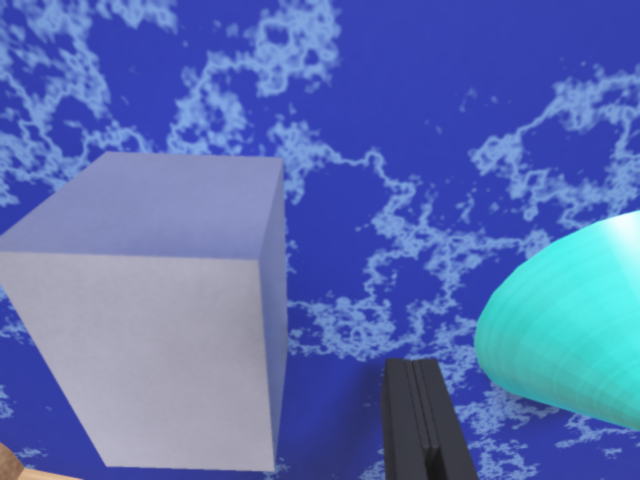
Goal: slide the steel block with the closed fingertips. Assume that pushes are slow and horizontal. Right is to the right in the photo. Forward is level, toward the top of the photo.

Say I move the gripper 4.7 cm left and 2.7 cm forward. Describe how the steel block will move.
It slides along with almost no turn.
